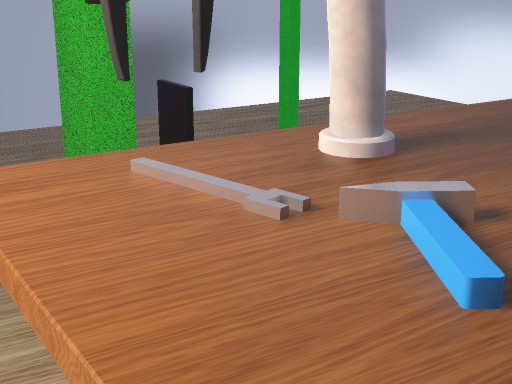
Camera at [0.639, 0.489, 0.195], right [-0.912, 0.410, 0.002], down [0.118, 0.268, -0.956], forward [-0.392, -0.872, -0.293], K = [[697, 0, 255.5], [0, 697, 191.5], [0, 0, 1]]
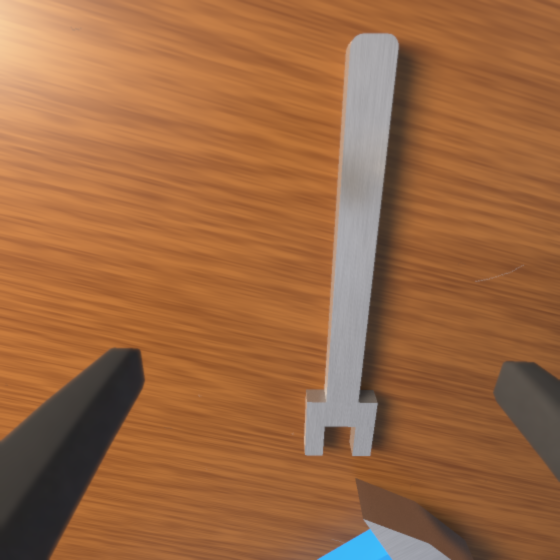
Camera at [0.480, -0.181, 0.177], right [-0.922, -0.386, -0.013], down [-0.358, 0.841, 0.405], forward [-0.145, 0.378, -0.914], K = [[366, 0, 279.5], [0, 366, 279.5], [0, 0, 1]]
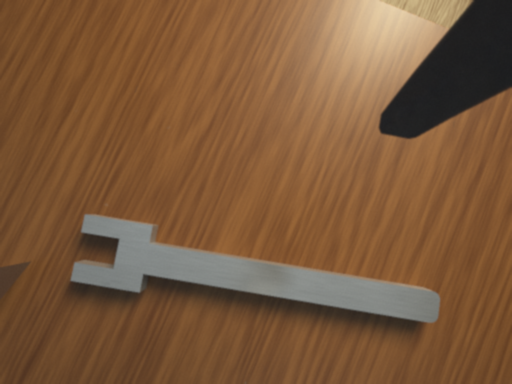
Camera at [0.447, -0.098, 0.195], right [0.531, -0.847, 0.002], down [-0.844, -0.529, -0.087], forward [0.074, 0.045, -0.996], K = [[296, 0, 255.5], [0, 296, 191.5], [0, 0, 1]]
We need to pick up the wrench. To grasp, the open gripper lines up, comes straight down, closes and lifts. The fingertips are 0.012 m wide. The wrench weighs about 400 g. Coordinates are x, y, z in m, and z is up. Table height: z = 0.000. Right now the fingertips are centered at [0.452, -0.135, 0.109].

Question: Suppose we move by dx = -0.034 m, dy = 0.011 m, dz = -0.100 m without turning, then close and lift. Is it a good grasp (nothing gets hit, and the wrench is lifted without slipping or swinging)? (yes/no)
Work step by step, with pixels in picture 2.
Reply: Open fingertips: [274, 279] and [435, 285]
Their height above the table: 0.008 m
Way in: clear.
The fingers overlap it by 0.003 m from their tips.
Width at the pads: 0.018 m
Once gripped, the pads press on it head-on.
Weight: about 400 g
Center of mass: [348, 309], 0.016 m horizontally from the middle of where it's gripped
The pads can hold that.
Answer: yes
